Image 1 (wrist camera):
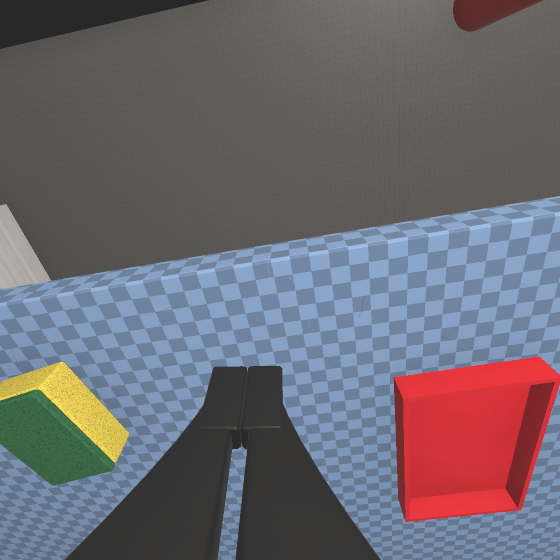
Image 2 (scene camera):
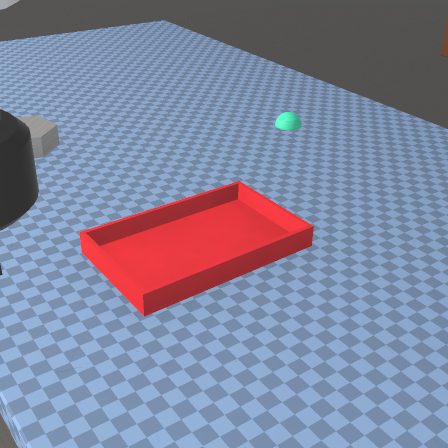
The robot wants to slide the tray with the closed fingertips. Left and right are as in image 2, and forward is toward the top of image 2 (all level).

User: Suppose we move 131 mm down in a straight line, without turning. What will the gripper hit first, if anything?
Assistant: The table
